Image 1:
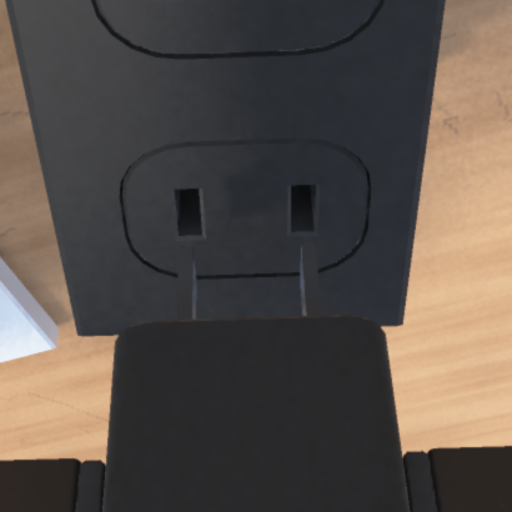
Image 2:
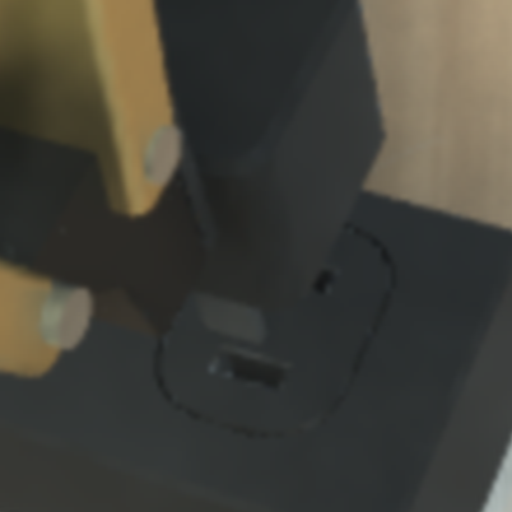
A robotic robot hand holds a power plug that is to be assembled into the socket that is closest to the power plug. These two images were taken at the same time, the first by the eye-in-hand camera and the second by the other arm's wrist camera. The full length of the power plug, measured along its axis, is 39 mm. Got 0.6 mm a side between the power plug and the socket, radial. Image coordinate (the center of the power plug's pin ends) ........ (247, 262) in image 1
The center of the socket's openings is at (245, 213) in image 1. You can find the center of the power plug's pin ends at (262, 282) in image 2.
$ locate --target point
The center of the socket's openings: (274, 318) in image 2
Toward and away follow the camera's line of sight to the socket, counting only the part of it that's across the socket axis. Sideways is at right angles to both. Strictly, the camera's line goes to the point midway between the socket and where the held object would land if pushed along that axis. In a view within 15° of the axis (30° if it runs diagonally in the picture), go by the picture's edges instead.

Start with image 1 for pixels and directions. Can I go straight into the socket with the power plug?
Yes. It's lined up and straight, so slide it straight in.
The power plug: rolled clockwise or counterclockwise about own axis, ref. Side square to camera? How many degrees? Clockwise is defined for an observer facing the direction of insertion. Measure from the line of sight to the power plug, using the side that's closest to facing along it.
0 degrees
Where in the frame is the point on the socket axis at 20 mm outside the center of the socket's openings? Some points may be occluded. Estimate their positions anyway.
(251, 360)
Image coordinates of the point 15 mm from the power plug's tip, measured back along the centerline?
(251, 379)
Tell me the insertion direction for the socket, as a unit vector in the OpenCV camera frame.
[-0.02, -0.72, 0.69]
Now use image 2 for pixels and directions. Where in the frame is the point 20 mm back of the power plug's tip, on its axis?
(225, 167)
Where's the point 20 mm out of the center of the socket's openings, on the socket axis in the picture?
(239, 210)
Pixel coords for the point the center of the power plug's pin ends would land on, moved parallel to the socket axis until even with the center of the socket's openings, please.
(274, 318)
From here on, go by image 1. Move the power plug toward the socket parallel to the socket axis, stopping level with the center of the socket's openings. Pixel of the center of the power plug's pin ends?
(245, 213)
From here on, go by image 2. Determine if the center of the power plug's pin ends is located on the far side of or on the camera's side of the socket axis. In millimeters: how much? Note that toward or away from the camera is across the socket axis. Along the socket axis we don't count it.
0.0 mm
